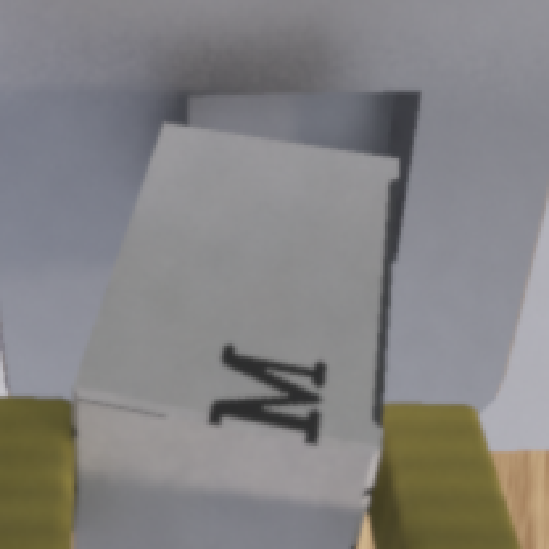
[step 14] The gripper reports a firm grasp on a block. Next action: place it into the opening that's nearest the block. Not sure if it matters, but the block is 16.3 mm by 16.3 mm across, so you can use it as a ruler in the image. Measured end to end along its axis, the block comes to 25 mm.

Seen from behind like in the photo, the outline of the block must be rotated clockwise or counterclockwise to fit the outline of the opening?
counterclockwise
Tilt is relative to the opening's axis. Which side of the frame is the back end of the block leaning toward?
Left
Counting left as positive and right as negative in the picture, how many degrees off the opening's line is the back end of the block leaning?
12.8°
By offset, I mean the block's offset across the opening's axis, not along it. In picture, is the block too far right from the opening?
No
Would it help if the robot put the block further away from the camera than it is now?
Yes
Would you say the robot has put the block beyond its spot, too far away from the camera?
No
